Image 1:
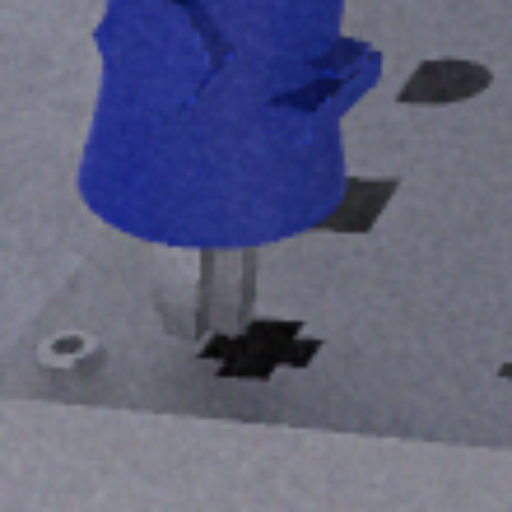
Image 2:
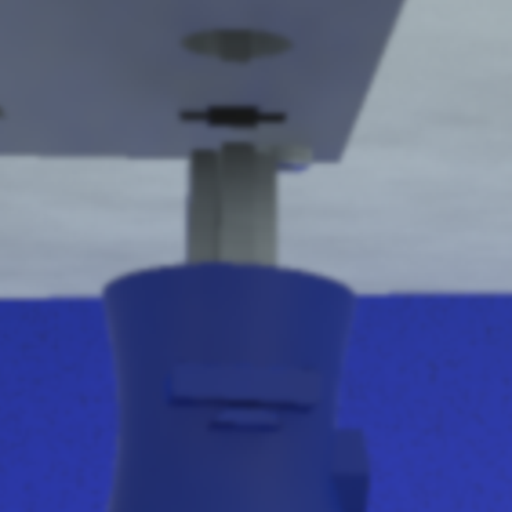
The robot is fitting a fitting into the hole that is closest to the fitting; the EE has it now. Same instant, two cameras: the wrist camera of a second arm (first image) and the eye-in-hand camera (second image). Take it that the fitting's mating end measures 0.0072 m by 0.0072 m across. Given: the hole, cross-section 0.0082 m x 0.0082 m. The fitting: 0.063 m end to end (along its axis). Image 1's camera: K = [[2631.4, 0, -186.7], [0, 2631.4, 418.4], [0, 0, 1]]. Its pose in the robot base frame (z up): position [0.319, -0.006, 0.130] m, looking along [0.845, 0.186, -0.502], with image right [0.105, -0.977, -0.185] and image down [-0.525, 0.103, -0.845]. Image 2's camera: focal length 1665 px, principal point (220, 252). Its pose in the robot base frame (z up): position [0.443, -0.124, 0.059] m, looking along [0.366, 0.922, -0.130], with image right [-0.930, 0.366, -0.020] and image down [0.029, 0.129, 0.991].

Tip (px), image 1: (201, 316)
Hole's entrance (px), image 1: (260, 348)
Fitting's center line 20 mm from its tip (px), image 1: (218, 78)
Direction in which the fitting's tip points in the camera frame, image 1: [0.02, 0.81, 0.58]
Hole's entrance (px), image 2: (232, 117)
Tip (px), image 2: (232, 156)
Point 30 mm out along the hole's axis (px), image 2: (225, 496)
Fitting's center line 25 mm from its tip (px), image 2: (226, 457)
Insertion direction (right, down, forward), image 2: [0.02, -0.99, 0.13]
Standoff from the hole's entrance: 0.002 m
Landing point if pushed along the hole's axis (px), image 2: (232, 128)
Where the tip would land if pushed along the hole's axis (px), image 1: (204, 344)
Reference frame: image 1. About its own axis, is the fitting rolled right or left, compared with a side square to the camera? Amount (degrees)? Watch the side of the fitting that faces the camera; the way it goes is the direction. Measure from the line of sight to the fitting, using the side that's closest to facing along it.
Left, 26°
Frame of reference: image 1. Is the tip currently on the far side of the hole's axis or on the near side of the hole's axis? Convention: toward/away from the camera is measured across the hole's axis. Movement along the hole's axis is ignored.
Far side
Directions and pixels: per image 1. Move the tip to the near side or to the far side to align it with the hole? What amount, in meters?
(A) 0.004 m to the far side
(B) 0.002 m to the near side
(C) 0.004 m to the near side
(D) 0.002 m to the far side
B
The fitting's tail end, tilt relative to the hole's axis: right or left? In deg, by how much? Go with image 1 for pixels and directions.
Right, 10°
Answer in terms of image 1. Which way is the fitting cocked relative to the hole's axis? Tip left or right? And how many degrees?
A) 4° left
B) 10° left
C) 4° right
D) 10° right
B
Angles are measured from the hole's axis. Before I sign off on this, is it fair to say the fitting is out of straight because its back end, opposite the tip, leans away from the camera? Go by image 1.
No
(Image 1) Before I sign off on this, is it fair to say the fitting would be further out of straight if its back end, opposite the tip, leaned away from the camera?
No
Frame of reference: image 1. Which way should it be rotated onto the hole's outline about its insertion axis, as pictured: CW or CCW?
CCW
